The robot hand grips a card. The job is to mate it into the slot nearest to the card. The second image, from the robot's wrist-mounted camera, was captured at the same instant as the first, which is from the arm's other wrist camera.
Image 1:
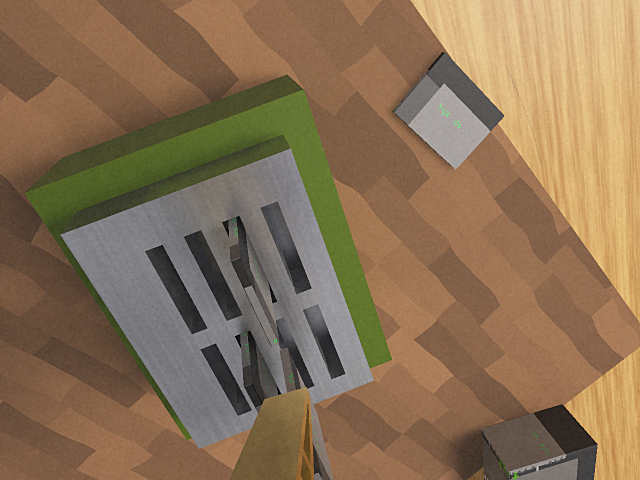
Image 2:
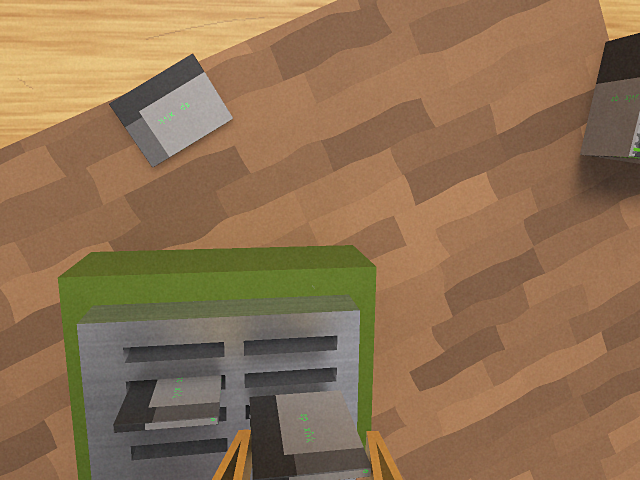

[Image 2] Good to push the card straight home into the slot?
Yes. It's lined up and straight, so slide it straight in.
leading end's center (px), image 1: (299, 382)
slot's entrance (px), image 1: (292, 355)
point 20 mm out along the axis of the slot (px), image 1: (303, 407)
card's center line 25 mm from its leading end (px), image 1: (315, 460)
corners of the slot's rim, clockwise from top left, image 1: (268, 323), (284, 317), (314, 386), (300, 391)
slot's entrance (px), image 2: (291, 377)
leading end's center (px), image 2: (295, 396)
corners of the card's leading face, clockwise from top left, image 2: (249, 396), (340, 389), (340, 397), (249, 403)
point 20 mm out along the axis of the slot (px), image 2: (300, 415)
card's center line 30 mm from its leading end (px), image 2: (312, 471)
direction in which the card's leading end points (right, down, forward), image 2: [-0.16, -0.20, 0.97]
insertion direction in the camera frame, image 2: [-0.16, -0.20, 0.97]
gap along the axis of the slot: 11.1 mm
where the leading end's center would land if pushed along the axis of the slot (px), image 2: (291, 377)
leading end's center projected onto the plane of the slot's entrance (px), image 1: (293, 355)
